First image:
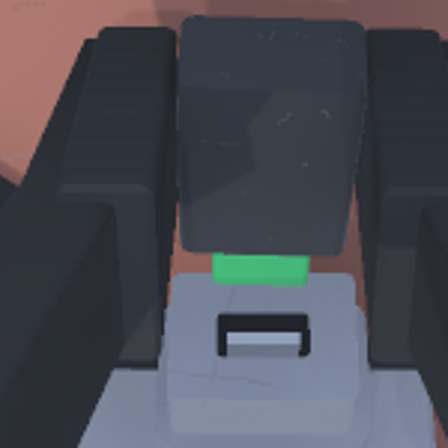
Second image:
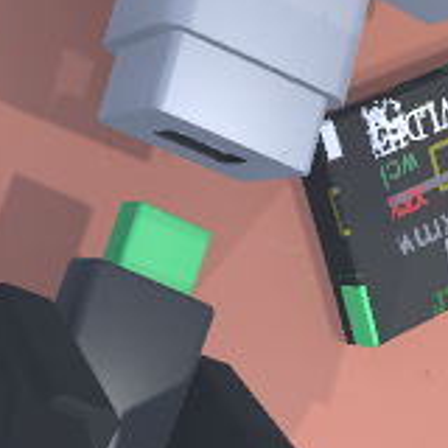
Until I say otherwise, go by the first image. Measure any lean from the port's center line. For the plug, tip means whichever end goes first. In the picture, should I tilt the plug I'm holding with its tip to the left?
No

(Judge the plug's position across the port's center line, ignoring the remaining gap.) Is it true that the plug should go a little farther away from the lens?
No
